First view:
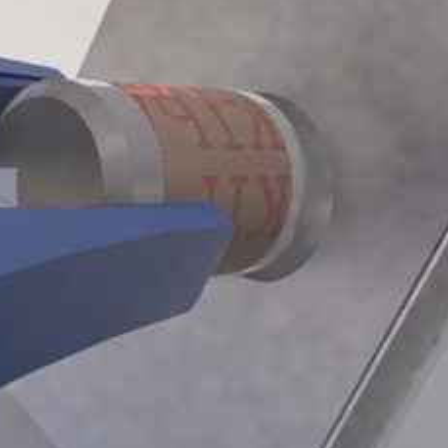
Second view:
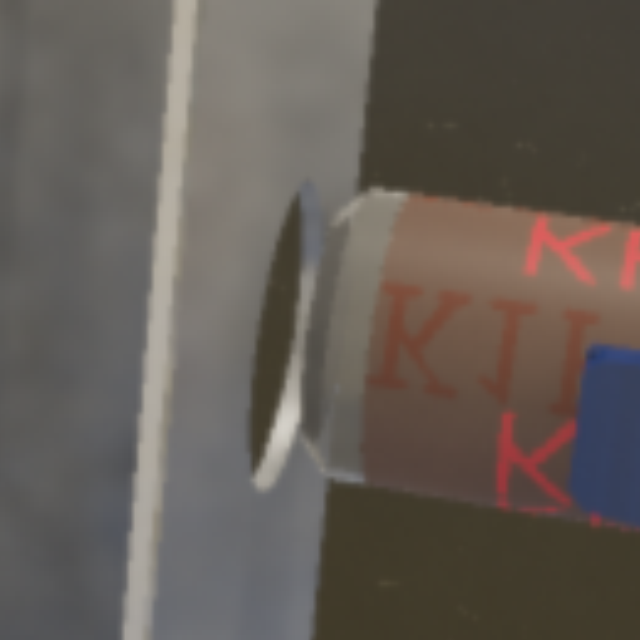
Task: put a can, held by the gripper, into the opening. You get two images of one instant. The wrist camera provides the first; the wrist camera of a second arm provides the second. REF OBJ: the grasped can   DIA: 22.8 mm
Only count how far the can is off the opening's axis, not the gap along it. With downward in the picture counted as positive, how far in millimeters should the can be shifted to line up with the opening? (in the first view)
+0.8 mm
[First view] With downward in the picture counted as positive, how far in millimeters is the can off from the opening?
-0.8 mm
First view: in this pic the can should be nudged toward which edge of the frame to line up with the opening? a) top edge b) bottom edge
b
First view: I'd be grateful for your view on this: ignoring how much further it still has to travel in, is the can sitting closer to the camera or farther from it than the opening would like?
closer
